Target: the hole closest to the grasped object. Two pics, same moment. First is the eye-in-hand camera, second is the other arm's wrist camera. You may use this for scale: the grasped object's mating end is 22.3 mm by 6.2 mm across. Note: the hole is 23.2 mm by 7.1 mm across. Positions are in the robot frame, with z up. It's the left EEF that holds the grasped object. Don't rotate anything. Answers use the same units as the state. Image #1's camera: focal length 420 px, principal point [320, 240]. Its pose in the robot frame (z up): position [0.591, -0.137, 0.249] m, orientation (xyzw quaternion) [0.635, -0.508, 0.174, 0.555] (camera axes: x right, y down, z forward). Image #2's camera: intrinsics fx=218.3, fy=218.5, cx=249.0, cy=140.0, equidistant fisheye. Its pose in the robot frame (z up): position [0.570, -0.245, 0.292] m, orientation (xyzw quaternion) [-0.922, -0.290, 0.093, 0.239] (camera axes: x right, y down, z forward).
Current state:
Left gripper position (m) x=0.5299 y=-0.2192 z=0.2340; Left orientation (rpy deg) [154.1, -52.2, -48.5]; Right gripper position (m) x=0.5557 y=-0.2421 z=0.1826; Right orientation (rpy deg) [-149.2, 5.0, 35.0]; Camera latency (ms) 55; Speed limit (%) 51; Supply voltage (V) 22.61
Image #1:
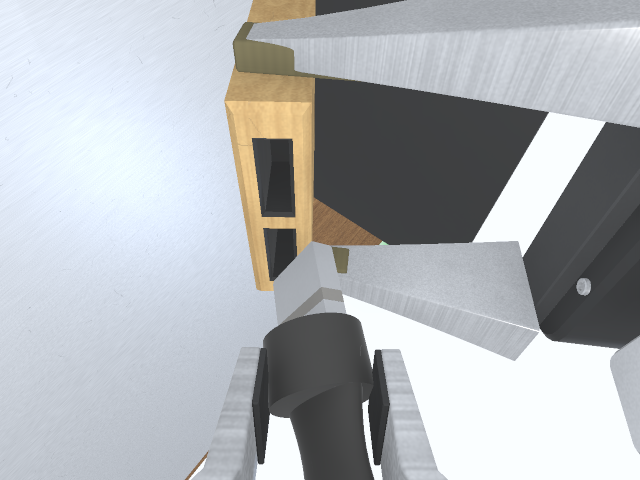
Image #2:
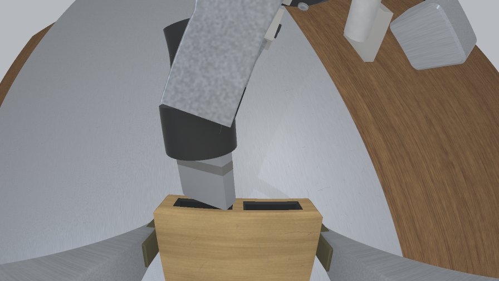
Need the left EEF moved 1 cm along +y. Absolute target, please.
x=0.5299 y=-0.2092 z=0.2340
